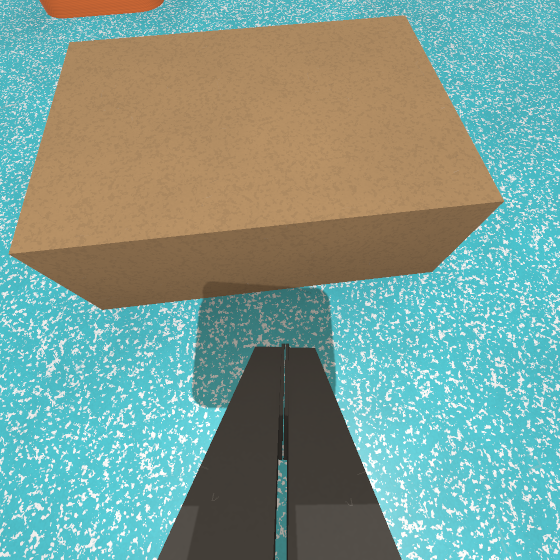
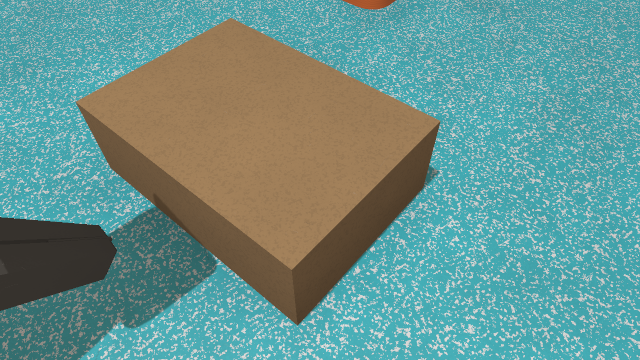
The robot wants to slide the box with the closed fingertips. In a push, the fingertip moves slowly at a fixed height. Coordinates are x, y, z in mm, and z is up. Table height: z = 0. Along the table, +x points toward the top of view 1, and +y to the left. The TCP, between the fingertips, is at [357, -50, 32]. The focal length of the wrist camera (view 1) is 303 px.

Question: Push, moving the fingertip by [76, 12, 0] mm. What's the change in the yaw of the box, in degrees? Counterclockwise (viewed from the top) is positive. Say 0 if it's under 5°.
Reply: 0

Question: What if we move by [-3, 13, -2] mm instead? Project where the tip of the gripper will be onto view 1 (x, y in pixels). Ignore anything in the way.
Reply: [238, 373]

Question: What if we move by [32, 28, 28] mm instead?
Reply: [172, 213]
